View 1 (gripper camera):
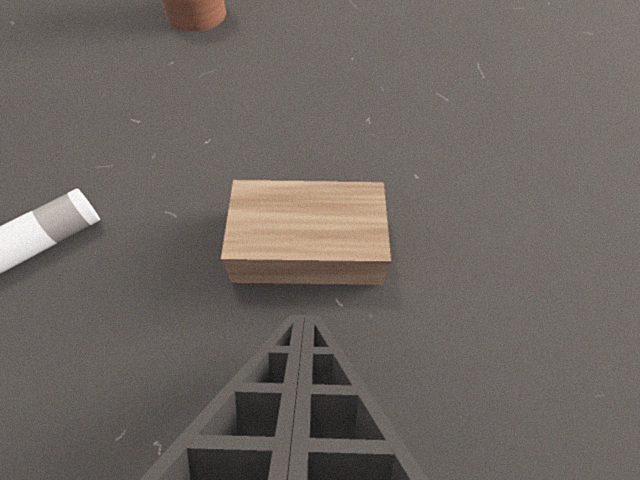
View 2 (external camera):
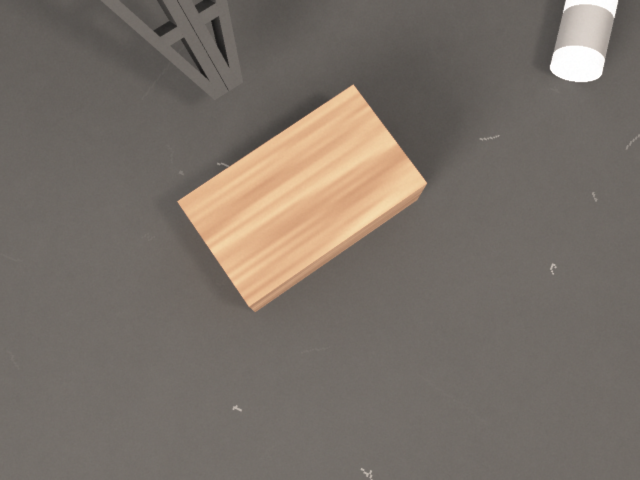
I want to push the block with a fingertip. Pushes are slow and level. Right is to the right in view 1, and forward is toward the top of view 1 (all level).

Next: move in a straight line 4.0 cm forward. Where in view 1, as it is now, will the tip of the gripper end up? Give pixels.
(306, 230)

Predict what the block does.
It slides along with almost no turn.
